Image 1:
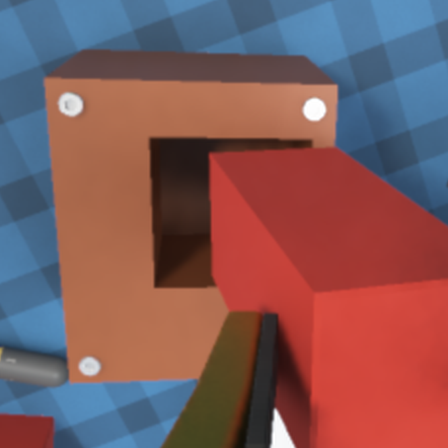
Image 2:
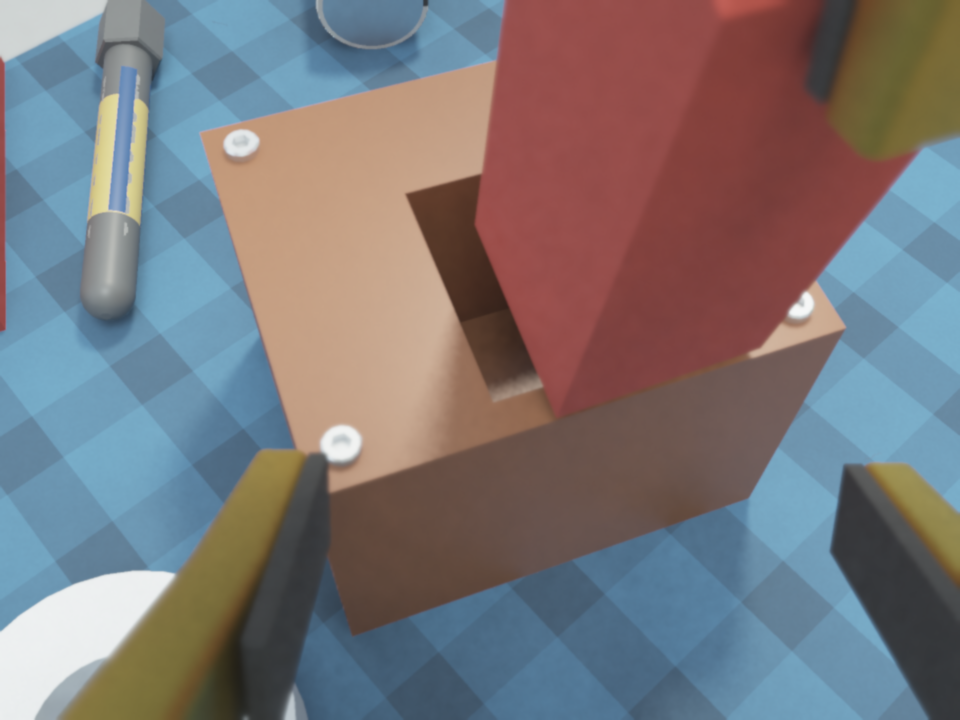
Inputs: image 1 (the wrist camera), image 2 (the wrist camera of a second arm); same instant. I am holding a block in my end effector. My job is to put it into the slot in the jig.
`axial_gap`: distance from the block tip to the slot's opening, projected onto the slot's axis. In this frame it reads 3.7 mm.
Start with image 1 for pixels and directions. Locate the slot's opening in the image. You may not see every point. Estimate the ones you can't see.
(231, 215)
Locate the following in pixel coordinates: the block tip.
(273, 210)
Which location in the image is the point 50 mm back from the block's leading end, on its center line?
(344, 297)
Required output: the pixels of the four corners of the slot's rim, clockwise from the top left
(149, 136), (312, 139), (306, 286), (154, 288)
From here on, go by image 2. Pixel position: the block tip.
(614, 288)
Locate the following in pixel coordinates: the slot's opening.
(570, 256)
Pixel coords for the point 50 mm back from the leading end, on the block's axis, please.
(713, 57)
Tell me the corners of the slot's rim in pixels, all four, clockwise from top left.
(404, 193), (635, 132), (747, 323), (493, 402)
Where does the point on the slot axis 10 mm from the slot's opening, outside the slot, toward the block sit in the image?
(576, 211)
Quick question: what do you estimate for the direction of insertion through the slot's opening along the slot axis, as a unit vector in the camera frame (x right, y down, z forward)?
[-0.03, 0.52, 0.86]
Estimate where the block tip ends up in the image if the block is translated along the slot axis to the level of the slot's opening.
(611, 303)
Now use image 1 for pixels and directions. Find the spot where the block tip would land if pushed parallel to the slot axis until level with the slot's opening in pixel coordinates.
(271, 206)
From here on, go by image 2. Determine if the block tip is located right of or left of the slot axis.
right
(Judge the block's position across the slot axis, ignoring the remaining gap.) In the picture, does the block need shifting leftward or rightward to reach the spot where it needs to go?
It needs shifting leftward.
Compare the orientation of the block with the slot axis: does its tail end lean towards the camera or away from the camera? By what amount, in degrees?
towards, 8.5 degrees
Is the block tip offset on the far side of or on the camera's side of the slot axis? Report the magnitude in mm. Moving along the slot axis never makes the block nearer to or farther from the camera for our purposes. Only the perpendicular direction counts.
camera's side, 7 mm
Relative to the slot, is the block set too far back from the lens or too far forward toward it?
Too far forward toward the lens, 7 mm.
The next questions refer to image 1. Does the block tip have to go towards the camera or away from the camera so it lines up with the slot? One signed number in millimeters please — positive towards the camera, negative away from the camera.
0
